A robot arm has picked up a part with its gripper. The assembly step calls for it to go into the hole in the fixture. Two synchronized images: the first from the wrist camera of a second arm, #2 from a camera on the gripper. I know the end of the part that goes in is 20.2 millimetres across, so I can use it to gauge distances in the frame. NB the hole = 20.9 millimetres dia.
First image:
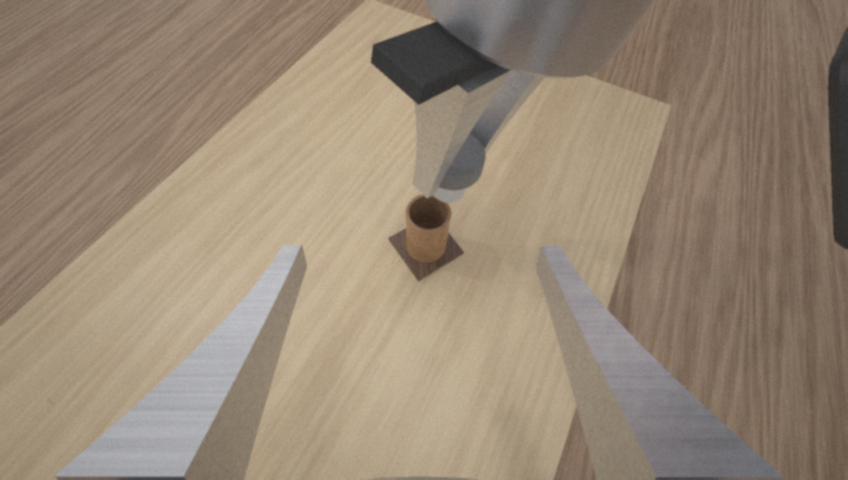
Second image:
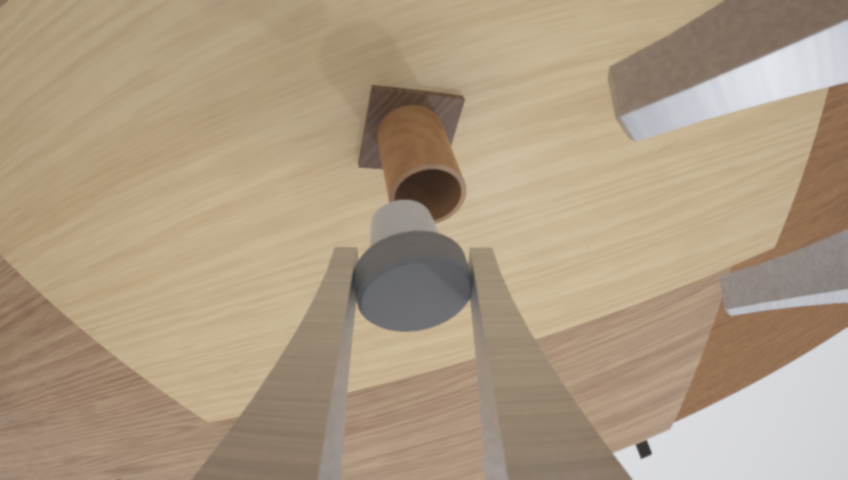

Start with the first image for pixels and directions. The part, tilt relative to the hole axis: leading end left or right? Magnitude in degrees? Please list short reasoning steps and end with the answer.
Leading end at (448, 188)
20 mm back along its center line: (452, 162)
If it were straight, that would be at (452, 162)
The difference has a component of 0.0 px right
At about 2.2 px/mm, that's 0.0 / 2.2 = 0.0 mm
Its back end leans asin(0.0 / 20) = 0° that way
=> 0°
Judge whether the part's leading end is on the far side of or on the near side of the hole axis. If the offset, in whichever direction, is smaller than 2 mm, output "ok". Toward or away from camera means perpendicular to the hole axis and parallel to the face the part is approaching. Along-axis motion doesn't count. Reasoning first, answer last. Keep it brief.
The first image: leading end at (448, 188), hole at (428, 212)
The second image: leading end at (400, 223), hole at (428, 196)
Let g be the gap along the axis, d the offset away from the first image's camera, and s the offset to the right in the first image
s ≈ 8.9 mm
In the first image it looks 12.6 mm out along the axis: 0.54 g + 0.84 d - 0.03 s = 12.6
In the second image it looks -9.3 mm across the axis (right is positive): -0.91 d - 0.41 s = -9.3
Solving: g = 14.2 mm, d = 6.2 mm
=> Far side
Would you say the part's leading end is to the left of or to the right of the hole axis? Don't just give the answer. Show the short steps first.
Leading end at (448, 188), hole at (428, 212)
Gap along the axis ≈ 14.3 mm
Pushed straight in, it lands at (446, 204)
Its miss has a component of 16.8 px right
Scale that way ≈ 1.88 px/mm
Offset = 16.8 / 1.88 = 8.9 mm
=> Right
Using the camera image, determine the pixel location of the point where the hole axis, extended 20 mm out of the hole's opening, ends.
(430, 189)
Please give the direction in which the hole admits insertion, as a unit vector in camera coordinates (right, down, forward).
[-0.03, 0.48, 0.88]
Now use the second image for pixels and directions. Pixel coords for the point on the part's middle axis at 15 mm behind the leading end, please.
(409, 263)
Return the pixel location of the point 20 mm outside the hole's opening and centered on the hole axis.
(441, 242)
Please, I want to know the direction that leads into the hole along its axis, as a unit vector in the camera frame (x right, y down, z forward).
[-0.16, -0.70, 0.70]
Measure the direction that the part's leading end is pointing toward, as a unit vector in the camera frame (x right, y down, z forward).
[-0.16, -0.70, 0.70]
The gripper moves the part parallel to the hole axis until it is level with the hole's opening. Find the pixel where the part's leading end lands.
(394, 191)
